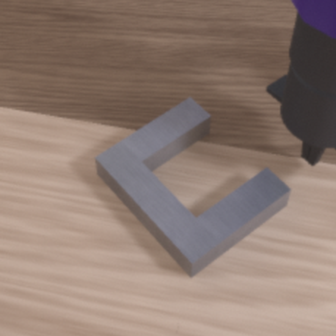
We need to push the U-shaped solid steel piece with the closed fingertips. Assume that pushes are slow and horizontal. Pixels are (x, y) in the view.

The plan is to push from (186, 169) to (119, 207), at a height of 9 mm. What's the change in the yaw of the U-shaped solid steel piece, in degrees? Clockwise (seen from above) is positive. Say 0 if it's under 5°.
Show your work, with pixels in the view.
In the view, it goes mostly left.
The center of mass is at (181, 187).
The push's line passes above the center of mass.
Pushing left, above the center of mass, turns it counterclockwise.
Answer: -8
